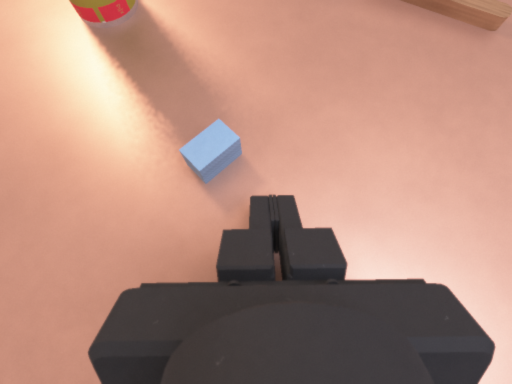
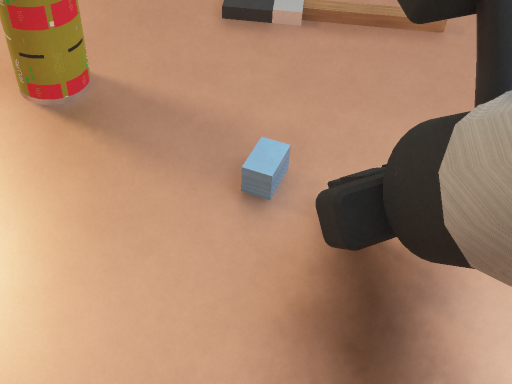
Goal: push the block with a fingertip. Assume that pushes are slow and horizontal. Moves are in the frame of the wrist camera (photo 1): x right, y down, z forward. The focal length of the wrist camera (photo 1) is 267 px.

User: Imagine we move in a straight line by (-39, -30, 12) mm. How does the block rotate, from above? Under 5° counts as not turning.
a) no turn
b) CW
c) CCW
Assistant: b
